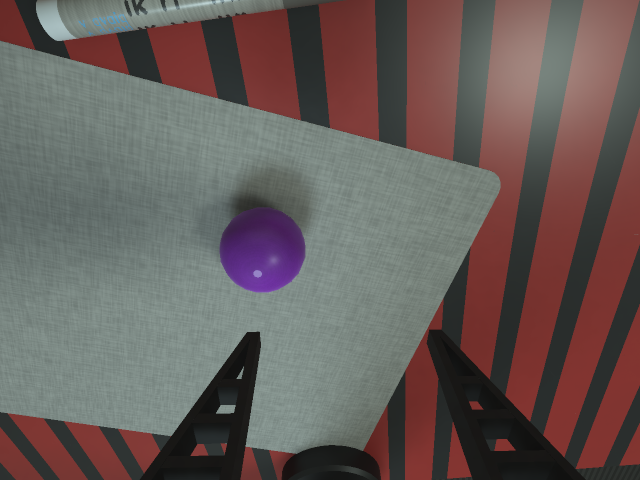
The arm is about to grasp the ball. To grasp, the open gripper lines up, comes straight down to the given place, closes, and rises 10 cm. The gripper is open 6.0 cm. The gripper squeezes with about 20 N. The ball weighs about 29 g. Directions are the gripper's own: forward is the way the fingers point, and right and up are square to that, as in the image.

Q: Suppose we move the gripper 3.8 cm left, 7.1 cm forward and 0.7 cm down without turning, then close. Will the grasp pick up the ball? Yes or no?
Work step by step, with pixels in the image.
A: Open fingertips: (205, 253) and (318, 252)
Their height above the table: 2.5 cm
Way in: clear.
The fingers overlap it by 2.0 cm from their tips.
Width at the pads: 4.4 cm
Once gripped, the pads press on it about 10° from head-on.
Weight: about 29 g
Center of mass: (263, 249), 0.1 cm horizontally from the middle of where it's gripped
The pads can hold that.
Answer: Yes
